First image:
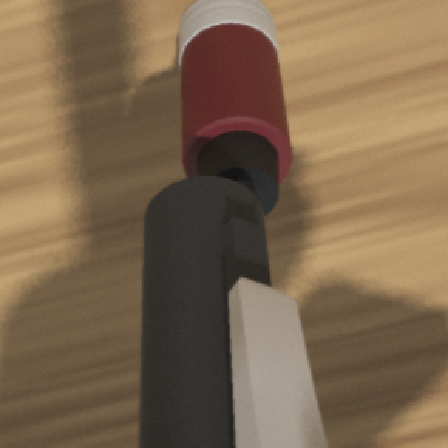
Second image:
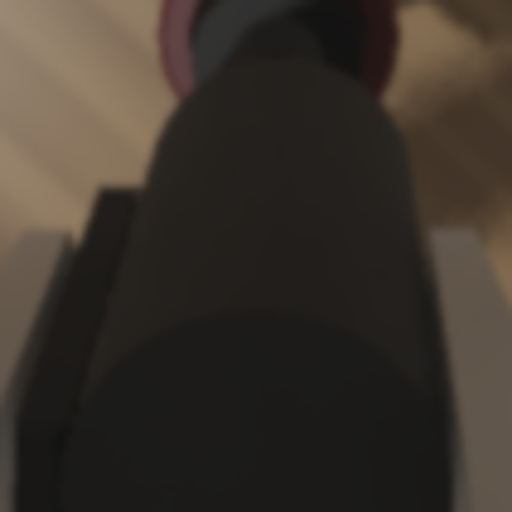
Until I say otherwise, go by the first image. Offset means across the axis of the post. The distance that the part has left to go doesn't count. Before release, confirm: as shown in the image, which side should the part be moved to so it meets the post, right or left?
Right

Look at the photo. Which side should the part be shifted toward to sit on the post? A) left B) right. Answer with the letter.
B

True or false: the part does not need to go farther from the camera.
False

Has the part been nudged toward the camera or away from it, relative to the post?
Toward it
